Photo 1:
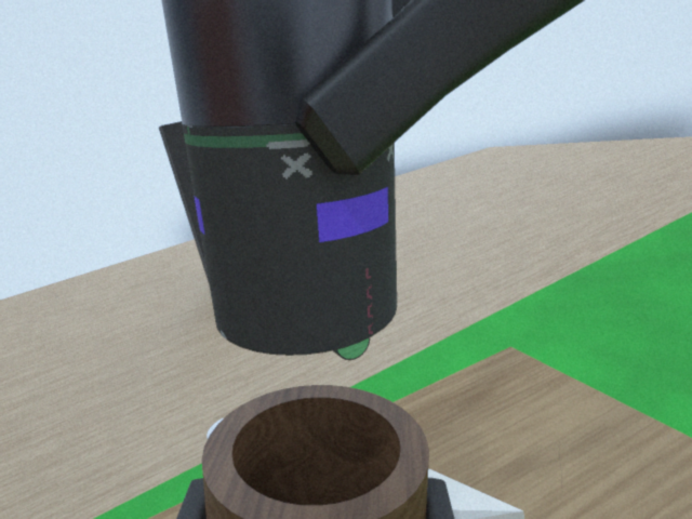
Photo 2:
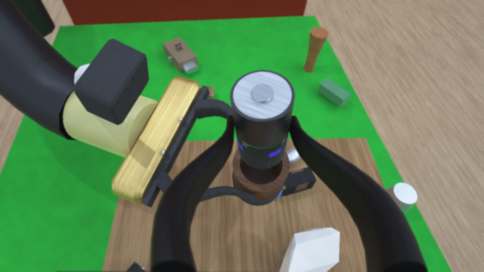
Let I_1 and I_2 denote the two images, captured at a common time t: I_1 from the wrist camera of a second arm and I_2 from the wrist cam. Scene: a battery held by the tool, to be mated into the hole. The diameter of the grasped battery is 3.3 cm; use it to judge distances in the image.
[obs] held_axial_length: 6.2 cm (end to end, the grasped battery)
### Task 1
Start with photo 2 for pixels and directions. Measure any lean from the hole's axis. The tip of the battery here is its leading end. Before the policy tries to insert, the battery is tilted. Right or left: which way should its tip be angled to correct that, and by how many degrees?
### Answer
Left, 4 degrees
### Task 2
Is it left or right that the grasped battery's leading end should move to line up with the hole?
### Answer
right
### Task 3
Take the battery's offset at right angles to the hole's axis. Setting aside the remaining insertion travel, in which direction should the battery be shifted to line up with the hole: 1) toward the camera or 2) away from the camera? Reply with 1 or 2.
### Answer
1
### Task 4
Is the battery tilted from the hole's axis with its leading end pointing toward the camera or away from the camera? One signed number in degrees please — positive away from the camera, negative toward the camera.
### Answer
-4
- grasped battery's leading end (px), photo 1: (307, 308)
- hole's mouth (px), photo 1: (317, 442)
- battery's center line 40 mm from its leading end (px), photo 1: (286, 76)
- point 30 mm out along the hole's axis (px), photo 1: (315, 305)
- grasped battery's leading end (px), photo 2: (261, 147)
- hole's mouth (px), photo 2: (261, 163)
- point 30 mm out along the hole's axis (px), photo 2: (263, 150)
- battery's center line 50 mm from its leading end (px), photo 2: (262, 106)
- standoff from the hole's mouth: 30.0 mm
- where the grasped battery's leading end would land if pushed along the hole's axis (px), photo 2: (259, 160)
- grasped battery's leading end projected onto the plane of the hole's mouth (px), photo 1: (309, 448)
